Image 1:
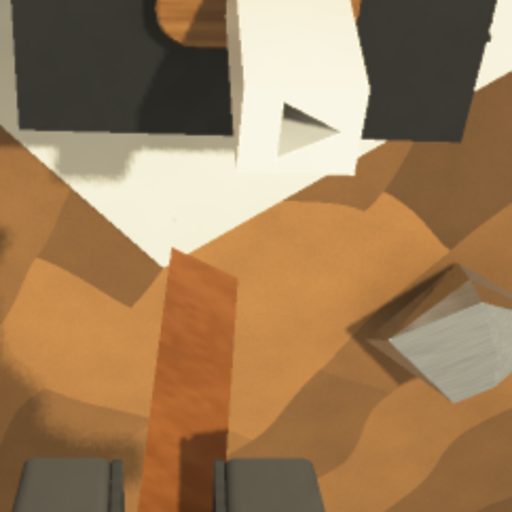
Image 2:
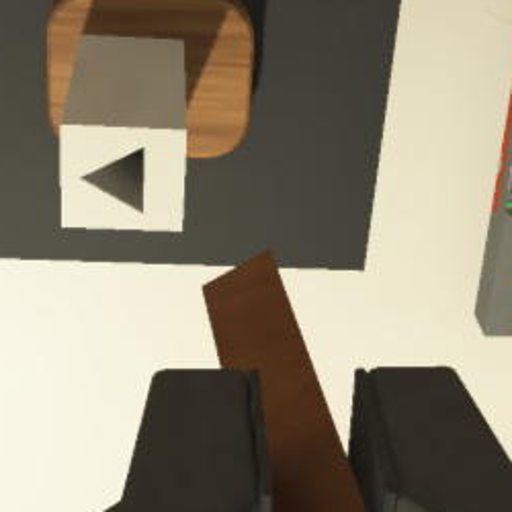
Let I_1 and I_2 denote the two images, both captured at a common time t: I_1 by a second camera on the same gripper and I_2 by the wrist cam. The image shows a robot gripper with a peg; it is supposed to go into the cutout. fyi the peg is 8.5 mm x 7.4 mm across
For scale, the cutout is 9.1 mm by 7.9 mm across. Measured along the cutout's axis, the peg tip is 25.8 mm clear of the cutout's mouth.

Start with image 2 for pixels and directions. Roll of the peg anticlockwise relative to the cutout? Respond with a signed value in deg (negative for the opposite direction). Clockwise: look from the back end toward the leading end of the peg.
2
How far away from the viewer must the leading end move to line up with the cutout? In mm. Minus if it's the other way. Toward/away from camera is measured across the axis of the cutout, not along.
-0.8
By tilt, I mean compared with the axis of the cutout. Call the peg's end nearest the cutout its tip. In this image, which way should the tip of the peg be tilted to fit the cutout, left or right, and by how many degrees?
Right, 5 degrees
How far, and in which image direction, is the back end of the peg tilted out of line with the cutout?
5° to the right
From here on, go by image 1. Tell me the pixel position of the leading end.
[193, 273]
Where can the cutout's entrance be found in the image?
[300, 131]
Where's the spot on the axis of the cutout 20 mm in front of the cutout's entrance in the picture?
[315, 240]
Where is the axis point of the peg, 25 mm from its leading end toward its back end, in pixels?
[174, 461]
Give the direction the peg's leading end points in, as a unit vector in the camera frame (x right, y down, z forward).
[0.10, -0.65, 0.76]
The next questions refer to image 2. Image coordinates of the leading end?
[245, 282]
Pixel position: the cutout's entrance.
[123, 179]
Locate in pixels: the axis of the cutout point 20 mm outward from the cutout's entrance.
[116, 252]
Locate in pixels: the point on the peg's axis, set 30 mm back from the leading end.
[298, 451]
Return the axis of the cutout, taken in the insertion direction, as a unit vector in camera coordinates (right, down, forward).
[-0.07, -0.49, 0.87]
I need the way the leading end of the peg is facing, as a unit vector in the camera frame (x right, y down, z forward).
[-0.16, -0.49, 0.86]
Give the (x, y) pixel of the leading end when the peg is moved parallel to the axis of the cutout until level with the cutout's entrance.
[234, 184]
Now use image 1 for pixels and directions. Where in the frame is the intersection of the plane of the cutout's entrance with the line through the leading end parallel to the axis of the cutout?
[190, 128]
